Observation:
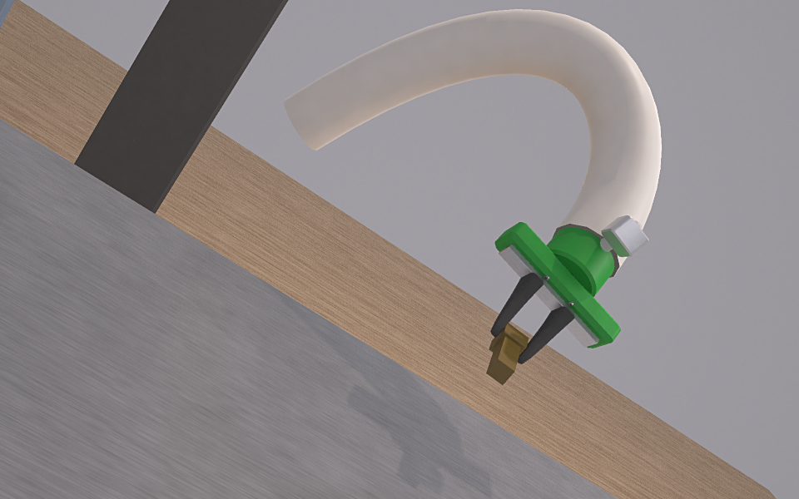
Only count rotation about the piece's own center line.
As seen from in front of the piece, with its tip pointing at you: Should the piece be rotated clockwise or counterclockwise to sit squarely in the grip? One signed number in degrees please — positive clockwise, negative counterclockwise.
12
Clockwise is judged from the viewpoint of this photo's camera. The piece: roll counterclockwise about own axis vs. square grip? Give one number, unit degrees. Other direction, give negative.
12
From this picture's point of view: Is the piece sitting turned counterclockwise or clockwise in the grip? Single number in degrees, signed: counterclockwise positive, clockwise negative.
12
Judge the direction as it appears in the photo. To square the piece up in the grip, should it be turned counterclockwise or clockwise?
clockwise
